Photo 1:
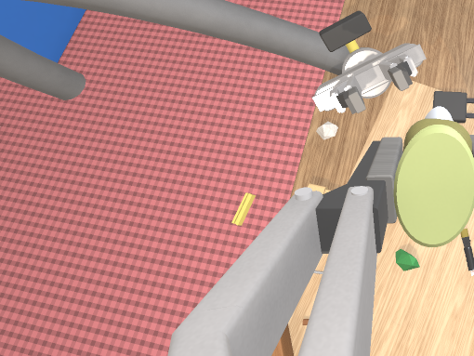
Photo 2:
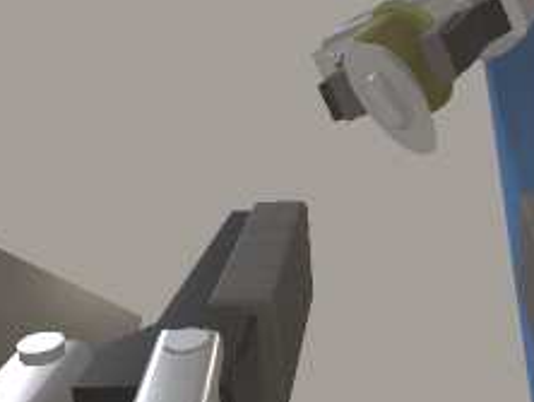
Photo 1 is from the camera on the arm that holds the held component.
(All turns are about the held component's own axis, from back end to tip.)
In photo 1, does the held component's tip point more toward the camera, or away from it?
Away

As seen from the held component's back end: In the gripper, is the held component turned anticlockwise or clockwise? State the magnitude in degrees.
8° clockwise

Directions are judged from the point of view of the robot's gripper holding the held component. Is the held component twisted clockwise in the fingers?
Yes
